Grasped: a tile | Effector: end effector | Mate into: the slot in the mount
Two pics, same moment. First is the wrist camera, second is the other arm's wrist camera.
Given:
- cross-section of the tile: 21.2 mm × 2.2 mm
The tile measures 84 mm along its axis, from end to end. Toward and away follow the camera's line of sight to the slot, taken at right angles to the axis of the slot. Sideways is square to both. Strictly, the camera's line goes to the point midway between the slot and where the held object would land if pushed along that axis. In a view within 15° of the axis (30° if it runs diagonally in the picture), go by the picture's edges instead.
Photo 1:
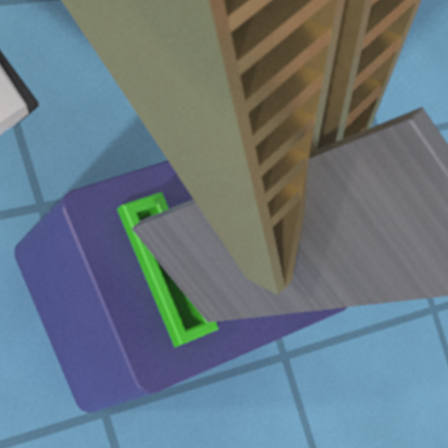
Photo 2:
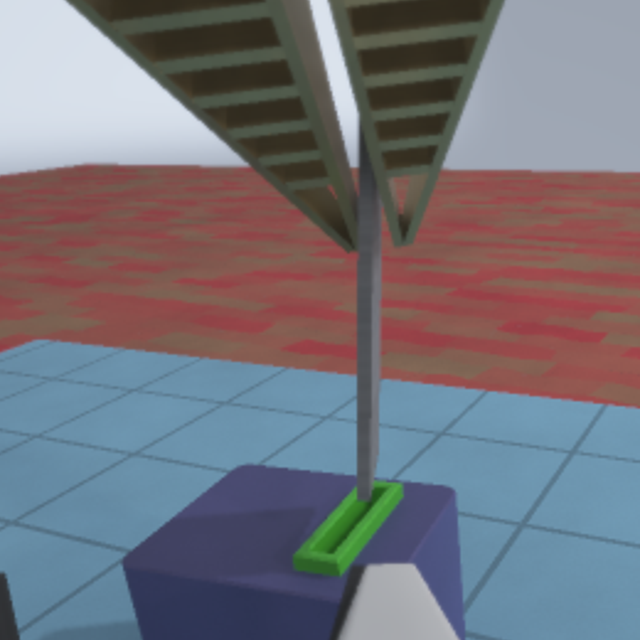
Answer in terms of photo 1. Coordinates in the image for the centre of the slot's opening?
[171, 267]

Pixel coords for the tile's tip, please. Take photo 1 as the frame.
[174, 272]

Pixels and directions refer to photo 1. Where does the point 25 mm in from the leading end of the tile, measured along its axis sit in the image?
[232, 258]

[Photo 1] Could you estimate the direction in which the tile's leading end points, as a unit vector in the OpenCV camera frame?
[-0.44, 0.03, 0.90]

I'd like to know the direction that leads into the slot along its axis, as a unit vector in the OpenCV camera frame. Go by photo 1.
[-0.45, 0.16, 0.88]

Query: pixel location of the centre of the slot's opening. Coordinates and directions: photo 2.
[351, 515]

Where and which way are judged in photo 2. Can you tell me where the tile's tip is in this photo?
[368, 476]

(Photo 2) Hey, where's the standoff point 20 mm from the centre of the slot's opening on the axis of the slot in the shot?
[338, 413]

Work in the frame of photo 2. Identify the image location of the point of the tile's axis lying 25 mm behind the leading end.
[369, 337]

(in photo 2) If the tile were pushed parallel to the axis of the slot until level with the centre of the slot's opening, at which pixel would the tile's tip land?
[372, 513]

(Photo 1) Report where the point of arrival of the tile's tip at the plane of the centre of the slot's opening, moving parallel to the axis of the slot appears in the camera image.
[158, 281]

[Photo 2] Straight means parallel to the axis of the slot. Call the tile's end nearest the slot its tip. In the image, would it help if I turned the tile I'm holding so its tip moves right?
Yes

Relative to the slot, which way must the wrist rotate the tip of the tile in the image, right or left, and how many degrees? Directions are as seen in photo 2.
Right, 6 degrees

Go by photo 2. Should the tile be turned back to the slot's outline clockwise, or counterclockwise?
clockwise

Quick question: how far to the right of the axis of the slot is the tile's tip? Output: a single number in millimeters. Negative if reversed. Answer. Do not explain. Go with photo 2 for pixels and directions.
4

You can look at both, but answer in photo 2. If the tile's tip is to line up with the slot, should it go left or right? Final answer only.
left

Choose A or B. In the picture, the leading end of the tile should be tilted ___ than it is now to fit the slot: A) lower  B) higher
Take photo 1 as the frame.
A
